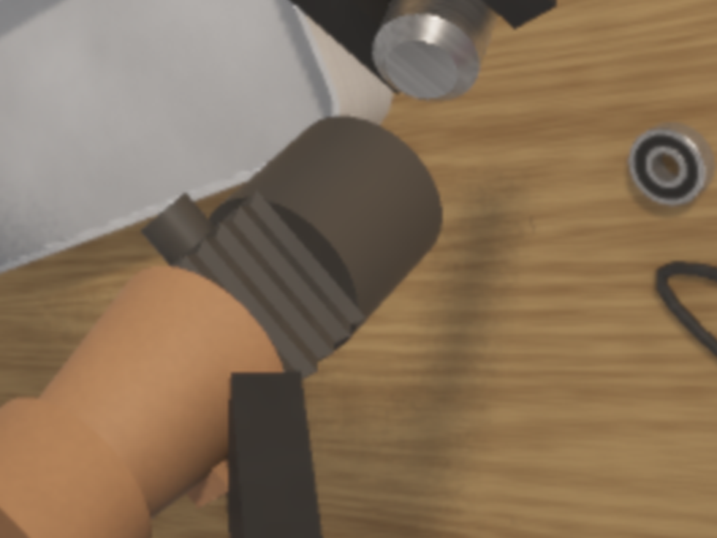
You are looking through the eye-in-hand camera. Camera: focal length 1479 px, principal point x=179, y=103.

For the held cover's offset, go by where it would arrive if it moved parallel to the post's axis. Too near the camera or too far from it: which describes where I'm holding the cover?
Too far from it.
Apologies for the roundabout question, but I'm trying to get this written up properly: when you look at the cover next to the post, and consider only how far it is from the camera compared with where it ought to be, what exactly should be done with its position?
Move it closer to the camera
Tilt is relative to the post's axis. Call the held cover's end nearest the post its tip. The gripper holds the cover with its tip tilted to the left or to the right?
The tip is tilted to the right.
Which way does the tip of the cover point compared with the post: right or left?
Right
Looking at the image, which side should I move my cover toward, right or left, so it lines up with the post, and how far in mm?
Right, 0.8 mm
